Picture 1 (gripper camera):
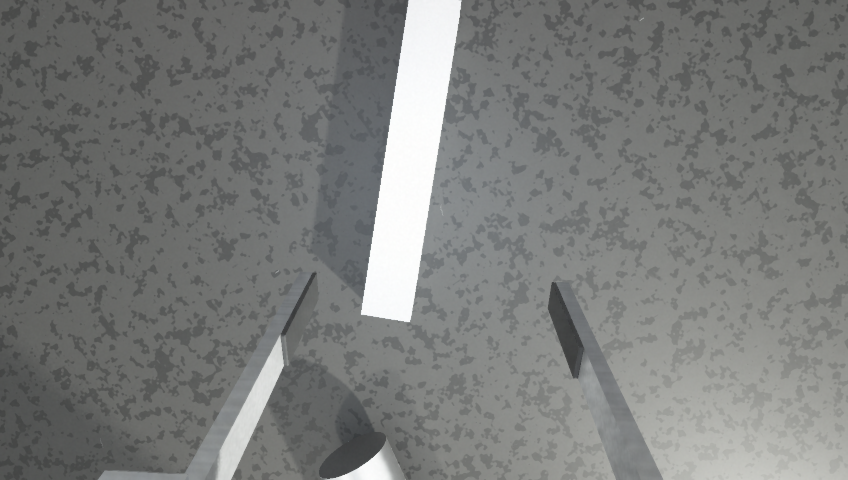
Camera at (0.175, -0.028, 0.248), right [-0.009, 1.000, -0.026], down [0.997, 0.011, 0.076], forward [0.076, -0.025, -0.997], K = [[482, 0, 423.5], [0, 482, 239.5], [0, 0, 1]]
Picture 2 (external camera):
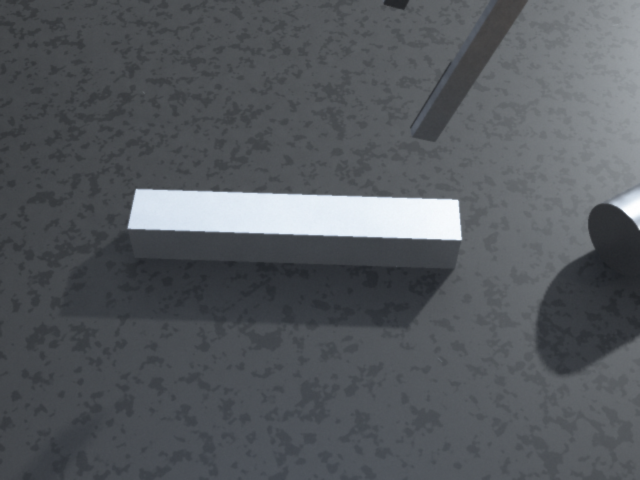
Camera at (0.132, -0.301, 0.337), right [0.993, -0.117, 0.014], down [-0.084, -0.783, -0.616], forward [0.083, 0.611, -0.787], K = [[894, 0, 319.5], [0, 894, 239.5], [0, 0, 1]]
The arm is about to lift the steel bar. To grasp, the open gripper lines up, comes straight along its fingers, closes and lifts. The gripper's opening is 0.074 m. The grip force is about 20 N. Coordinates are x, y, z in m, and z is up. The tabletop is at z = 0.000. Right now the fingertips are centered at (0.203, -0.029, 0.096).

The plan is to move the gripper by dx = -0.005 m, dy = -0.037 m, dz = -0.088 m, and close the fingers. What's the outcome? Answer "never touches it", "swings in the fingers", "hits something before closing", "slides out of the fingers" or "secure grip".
swings in the fingers

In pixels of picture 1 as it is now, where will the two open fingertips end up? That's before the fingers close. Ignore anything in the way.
(287, 246) and (434, 251)

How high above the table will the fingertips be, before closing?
0.008 m

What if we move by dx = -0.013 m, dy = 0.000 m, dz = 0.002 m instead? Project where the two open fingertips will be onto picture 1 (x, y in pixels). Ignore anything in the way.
(316, 246) and (551, 256)

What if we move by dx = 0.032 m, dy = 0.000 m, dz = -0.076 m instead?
(356, 325) and (510, 332)

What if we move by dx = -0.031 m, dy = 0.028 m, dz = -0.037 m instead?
(411, 193) and (602, 200)

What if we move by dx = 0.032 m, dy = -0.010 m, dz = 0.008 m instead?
(280, 392) and (520, 403)
